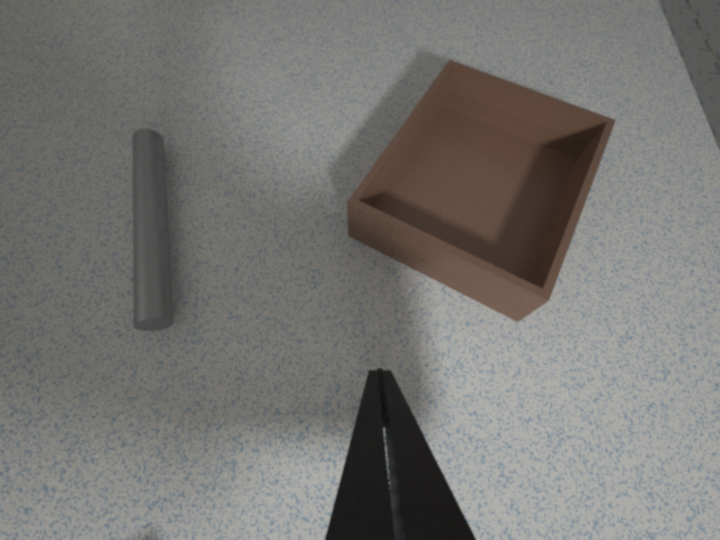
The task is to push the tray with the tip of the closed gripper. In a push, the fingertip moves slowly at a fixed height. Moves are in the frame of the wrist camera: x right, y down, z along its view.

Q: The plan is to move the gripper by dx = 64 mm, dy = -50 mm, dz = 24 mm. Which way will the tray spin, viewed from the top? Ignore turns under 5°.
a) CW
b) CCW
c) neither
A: b
